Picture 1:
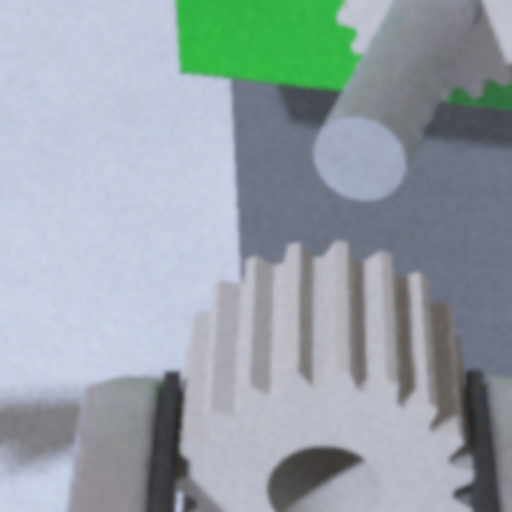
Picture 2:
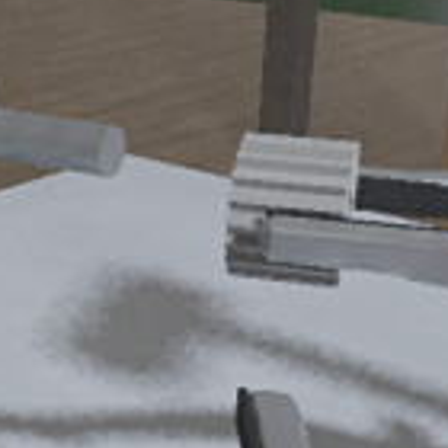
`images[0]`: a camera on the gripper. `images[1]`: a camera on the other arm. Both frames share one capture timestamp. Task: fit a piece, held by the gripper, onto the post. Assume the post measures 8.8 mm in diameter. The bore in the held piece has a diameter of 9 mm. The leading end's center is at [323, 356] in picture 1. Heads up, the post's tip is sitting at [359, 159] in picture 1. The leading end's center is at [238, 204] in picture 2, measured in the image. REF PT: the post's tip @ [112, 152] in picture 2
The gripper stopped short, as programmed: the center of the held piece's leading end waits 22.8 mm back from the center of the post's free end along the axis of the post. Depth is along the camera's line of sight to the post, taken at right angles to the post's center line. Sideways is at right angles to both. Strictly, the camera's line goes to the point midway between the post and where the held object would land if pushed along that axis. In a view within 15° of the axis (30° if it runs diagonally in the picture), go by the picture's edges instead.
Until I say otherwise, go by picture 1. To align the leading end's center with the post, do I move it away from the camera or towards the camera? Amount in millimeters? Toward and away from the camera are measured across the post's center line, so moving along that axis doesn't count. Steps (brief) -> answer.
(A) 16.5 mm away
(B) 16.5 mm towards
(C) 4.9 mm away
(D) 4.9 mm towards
Picture 1: leading end at [323, 356], post at [359, 159]
Picture 2: leading end at [238, 204], post at [112, 152]
Let g be the gap along the axis, d the offset away from picture 1's camera, and s the offset to the right in picture 1
s ≈ 4.8 mm
In picture 1 it looks 16.3 mm out along the axis: 0.54 g + 0.84 d - 0.02 s = 16.3
In picture 2 it looks 22.0 mm out along the axis: 0.87 g - 0.04 d + 0.49 s = 22.0
Solving: g = 22.8 mm, d = 4.9 mm
Final answer: D
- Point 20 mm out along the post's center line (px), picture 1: [301, 273]
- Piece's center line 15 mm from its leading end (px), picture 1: [324, 467]
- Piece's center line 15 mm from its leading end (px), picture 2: [330, 214]
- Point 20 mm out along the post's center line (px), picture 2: [218, 169]
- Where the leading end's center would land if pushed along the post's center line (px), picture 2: [119, 184]
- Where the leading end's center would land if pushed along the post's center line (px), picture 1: [386, 220]
